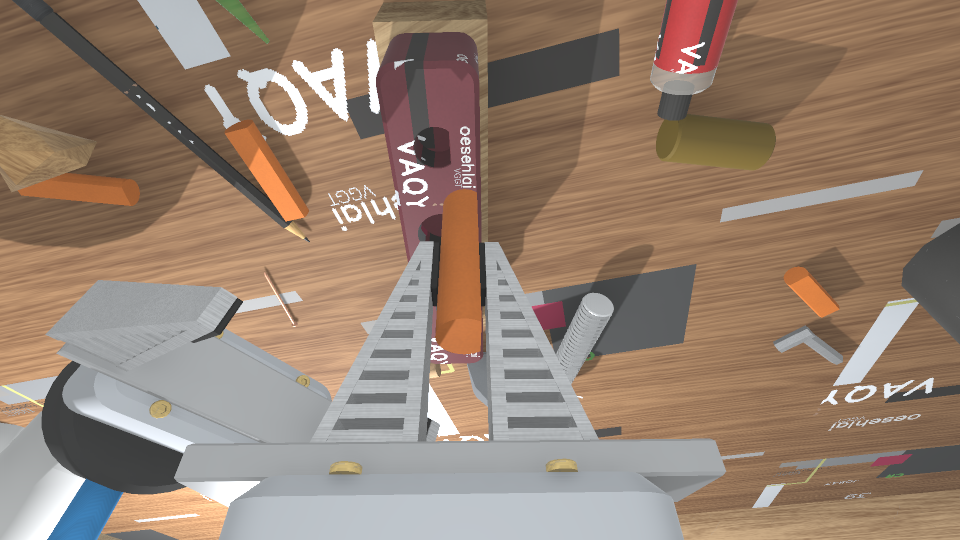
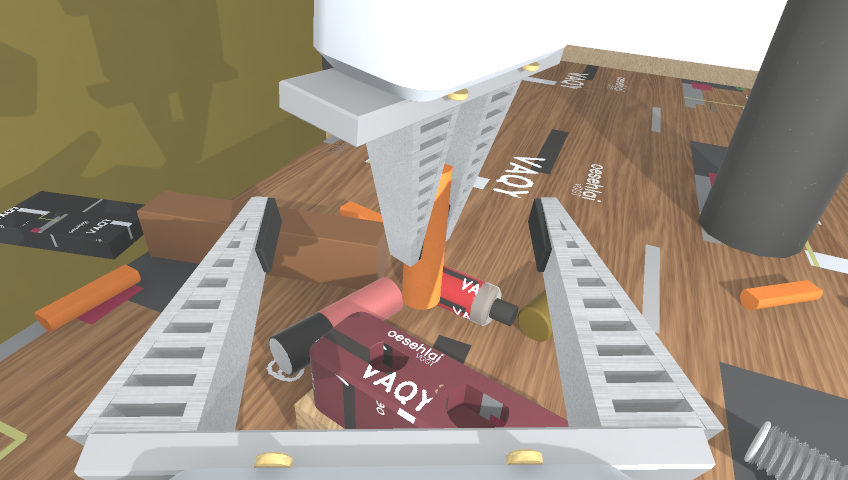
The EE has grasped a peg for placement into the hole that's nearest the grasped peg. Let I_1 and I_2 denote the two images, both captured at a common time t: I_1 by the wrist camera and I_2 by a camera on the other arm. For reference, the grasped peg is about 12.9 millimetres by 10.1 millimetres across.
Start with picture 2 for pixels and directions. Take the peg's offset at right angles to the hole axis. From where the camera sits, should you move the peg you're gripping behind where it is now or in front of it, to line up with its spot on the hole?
In front
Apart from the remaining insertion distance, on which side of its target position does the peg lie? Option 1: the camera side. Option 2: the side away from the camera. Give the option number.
2
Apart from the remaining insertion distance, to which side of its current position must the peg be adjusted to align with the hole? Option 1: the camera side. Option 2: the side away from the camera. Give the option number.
1
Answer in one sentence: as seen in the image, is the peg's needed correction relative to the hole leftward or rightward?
Its needed correction is leftward.
